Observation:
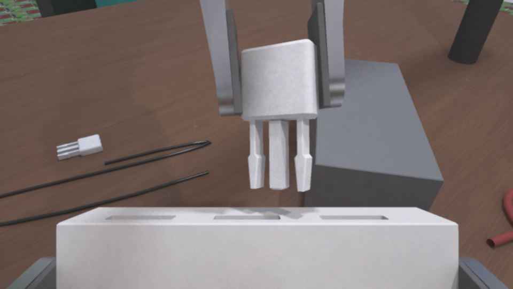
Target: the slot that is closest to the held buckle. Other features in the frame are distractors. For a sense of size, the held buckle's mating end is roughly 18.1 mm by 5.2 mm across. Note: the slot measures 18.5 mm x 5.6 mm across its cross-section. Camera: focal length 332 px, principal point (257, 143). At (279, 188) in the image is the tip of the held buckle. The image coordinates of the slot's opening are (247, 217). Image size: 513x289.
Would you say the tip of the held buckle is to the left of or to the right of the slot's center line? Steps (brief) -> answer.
Tip at (279, 188), slot at (247, 217)
Gap along the axis ≈ 7.9 mm
Pushed straight in, it lands at (279, 216)
Its miss has a component of 32.4 px right
Scale that way ≈ 3.56 px/mm
Offset = 32.4 / 3.56 = 9.1 mm
Answer: right
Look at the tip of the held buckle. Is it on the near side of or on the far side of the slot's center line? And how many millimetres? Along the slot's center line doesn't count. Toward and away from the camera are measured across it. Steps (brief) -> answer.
Tip at (279, 188), slot at (247, 217)
Gap along the axis ≈ 7.9 mm
Pushed straight in, it lands at (279, 216)
Its miss has a component of 0.8 px to the far side
Scale that way ≈ 0.77 px/mm
Offset = 0.8 / 0.77 = 1.0 mm
Answer: far side, 1.0 mm
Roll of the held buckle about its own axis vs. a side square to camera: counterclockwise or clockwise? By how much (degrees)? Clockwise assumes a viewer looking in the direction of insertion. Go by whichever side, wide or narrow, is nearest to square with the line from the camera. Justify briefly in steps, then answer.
Across its tip, its midline runs from (254, 187) to (307, 190)
Square to the camera, that would run from (250, 188) to (308, 188)
So it's rolled about 25° clockwise
Answer: clockwise, 25°
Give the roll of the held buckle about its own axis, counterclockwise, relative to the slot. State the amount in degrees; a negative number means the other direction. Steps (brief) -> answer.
Across its tip, its midline runs from (254, 187) to (307, 190)
Matched to the slot, that would run from (250, 189) to (308, 188)
So it's rolled about 28° clockwise
Answer: -28
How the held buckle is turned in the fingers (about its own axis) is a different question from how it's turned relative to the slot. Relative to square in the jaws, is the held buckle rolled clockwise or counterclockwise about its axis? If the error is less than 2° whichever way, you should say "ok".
clockwise
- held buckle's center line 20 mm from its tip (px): (278, 117)
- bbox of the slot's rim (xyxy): [212, 215, 281, 219]
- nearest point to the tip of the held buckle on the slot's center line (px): (247, 189)
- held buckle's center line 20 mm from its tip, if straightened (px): (279, 117)
